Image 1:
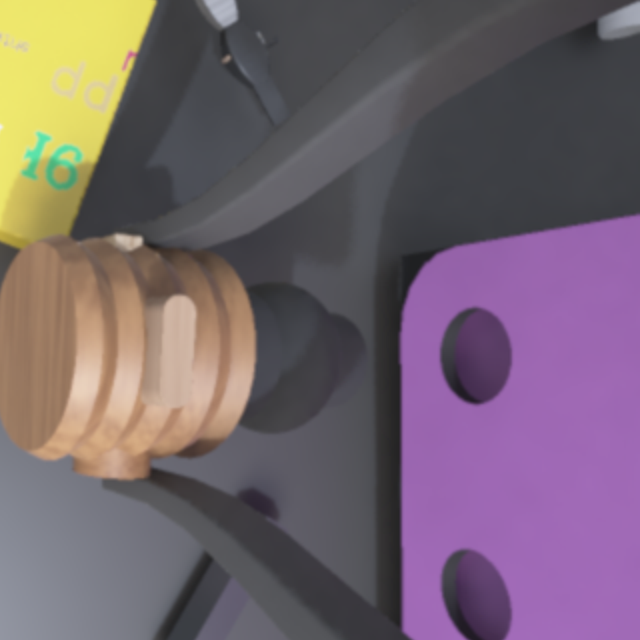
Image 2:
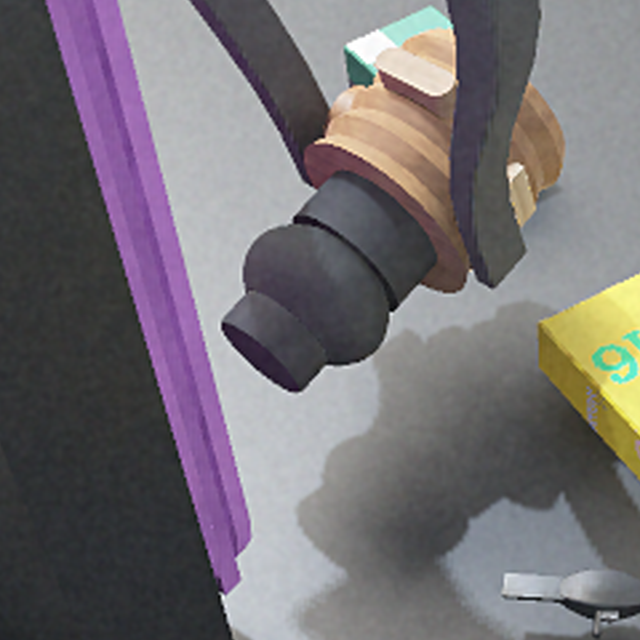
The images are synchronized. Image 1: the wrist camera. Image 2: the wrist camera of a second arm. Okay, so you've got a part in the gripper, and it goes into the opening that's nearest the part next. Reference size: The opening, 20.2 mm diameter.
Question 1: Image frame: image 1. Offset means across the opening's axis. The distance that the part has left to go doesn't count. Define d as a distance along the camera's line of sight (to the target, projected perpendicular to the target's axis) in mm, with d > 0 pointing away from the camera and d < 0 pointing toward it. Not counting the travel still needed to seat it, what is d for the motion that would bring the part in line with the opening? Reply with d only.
-4.5

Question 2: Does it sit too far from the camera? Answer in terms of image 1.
Yes.

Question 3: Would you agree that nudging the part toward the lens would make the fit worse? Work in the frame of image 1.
No

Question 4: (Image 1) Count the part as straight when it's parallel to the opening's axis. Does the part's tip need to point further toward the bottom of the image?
No

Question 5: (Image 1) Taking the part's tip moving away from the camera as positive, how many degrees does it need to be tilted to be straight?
-14°

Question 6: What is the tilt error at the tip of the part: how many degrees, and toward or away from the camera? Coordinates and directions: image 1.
14° away from the camera

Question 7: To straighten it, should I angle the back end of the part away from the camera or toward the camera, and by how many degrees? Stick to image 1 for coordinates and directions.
Away from the camera, 14 degrees
